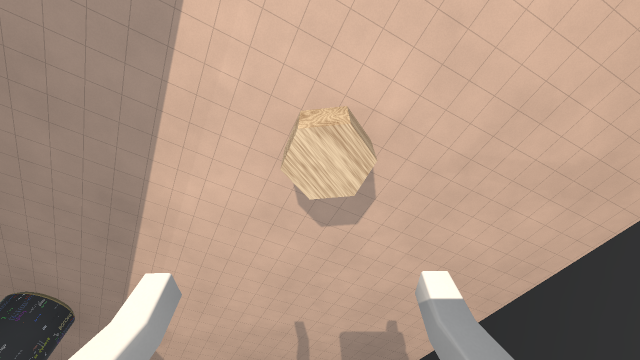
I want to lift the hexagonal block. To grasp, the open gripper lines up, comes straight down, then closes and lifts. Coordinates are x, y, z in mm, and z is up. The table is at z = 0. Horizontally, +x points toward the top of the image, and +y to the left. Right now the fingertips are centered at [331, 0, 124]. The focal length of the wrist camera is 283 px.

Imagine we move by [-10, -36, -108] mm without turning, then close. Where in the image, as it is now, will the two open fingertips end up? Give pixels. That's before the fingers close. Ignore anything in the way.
[295, 158] and [422, 156]

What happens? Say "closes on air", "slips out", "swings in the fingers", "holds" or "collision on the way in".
collision on the way in
